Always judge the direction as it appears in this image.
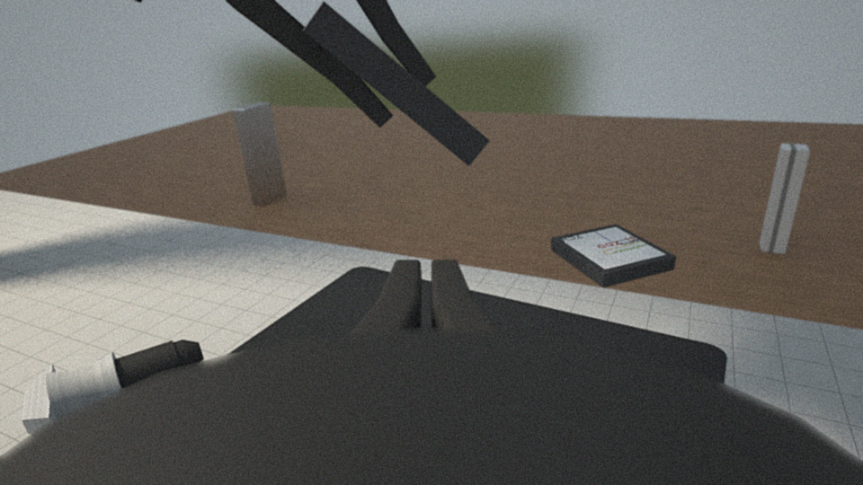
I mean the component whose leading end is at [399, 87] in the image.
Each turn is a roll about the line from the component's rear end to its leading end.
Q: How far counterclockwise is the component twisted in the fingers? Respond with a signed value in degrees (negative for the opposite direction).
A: 10.0

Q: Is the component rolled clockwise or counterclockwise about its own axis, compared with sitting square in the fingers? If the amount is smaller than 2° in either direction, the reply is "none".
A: counterclockwise
